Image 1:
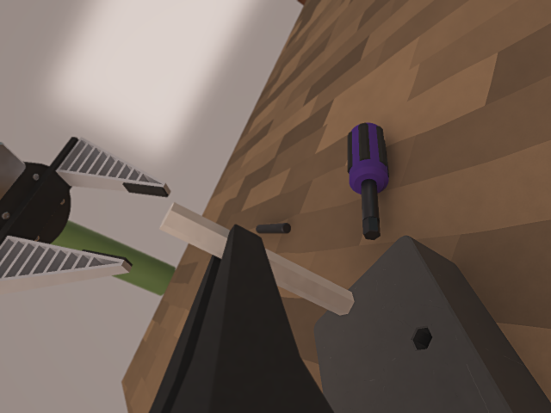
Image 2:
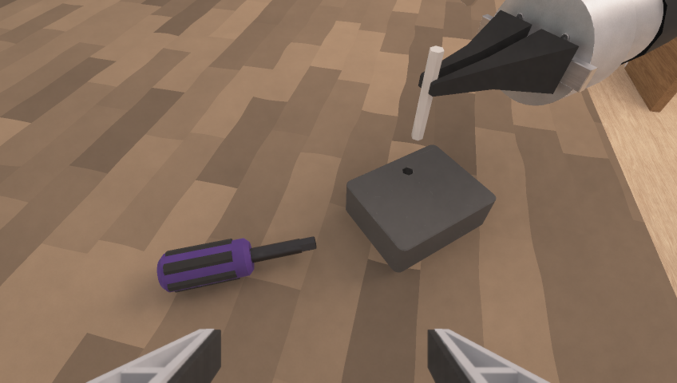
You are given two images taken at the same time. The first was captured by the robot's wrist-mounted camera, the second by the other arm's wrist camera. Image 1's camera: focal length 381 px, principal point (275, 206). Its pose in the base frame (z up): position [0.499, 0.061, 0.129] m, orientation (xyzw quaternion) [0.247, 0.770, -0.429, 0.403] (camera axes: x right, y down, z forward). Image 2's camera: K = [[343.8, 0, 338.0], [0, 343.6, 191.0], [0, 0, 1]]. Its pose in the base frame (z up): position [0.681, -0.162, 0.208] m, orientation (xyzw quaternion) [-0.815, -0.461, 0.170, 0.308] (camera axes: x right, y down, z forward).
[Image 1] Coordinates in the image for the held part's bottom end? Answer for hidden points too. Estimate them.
(345, 303)

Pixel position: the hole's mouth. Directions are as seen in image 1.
(421, 338)

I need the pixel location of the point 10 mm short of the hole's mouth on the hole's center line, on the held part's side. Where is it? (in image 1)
(399, 327)

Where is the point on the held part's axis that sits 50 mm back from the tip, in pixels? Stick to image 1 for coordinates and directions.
(201, 232)

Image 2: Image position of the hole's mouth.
(407, 170)

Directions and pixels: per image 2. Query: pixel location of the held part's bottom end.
(416, 136)

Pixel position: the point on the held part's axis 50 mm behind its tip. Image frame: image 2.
(433, 66)

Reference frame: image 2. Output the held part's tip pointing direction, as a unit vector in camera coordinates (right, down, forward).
[-0.01, 0.66, 0.75]

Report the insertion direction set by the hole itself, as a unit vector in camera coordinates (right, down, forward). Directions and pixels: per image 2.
[-0.01, 0.66, 0.75]

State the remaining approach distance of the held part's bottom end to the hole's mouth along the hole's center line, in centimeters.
3.23 cm

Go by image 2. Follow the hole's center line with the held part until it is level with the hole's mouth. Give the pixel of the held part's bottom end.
(409, 170)

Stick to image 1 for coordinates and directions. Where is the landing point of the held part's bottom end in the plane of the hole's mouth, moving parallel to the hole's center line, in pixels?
(420, 340)

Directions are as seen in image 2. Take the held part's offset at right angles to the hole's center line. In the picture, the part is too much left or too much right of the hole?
Too much right

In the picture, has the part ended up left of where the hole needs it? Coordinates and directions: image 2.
No

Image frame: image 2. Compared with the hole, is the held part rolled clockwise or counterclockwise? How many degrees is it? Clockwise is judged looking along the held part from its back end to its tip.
Clockwise, 1 degree

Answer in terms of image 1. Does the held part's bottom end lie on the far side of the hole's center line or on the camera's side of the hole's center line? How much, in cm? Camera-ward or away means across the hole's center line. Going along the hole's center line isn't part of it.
Camera's side, 0.02 cm
